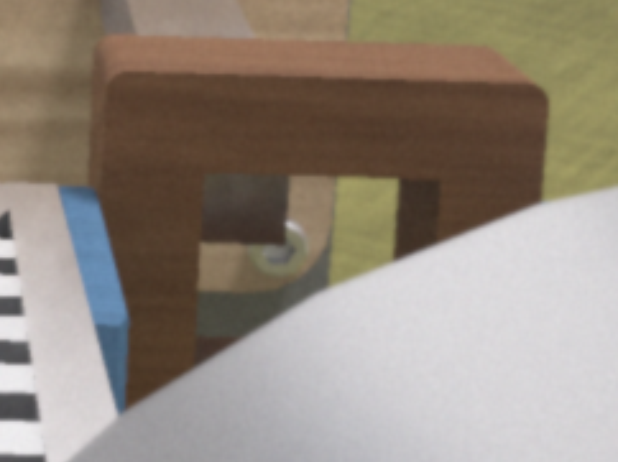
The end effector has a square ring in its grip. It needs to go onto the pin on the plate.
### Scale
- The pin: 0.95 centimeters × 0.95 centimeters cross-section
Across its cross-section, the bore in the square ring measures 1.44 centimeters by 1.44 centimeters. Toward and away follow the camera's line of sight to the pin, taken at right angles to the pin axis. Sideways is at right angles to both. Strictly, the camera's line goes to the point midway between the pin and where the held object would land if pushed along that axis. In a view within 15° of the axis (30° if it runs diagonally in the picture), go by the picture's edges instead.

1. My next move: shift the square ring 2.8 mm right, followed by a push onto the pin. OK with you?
Not yet. That move goes the wrong way. Tilt the square ring's back end 2° left and 3° away from the camera, pivoting on its leading end. Shift the square ring 2.8 mm left. Then push it straight on.
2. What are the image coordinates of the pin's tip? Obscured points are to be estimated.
[222, 180]
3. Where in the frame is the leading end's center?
[286, 235]
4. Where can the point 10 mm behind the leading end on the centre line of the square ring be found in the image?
[312, 285]
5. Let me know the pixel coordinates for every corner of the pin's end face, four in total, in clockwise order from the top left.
[159, 114], [294, 119], [285, 246], [152, 241]
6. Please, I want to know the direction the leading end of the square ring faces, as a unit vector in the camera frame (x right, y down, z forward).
[0.01, -0.16, 0.99]
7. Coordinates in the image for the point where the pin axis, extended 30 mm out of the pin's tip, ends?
[284, 359]
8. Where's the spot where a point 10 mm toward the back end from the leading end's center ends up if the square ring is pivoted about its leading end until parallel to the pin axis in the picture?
[310, 294]
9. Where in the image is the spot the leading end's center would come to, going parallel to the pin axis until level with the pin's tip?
[265, 182]
